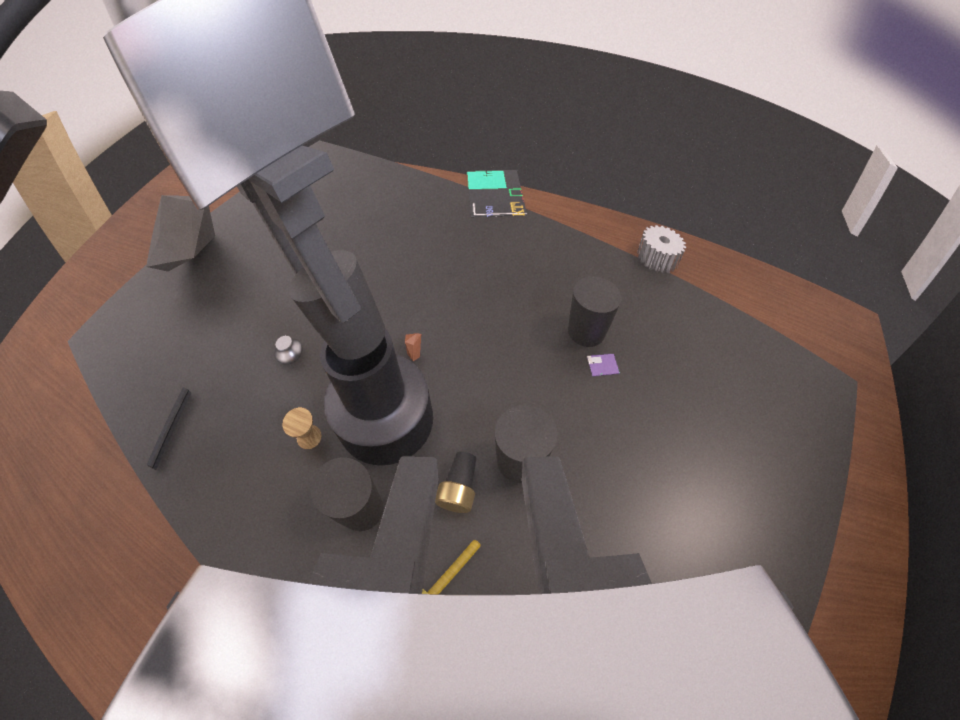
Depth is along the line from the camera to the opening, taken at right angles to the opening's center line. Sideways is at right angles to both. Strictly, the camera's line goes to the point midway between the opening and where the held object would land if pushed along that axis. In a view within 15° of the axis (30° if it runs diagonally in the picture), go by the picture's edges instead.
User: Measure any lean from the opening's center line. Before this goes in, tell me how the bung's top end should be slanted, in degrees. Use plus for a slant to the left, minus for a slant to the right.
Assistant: -9°

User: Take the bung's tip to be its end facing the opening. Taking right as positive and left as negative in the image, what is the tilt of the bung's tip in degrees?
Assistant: 9°

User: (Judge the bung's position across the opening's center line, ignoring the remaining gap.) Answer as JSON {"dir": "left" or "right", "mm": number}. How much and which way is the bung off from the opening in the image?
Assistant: {"dir": "right", "mm": 3.6}

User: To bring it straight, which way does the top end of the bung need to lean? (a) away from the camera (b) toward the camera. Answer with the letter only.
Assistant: b

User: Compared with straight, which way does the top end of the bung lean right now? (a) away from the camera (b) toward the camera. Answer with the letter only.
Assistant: a
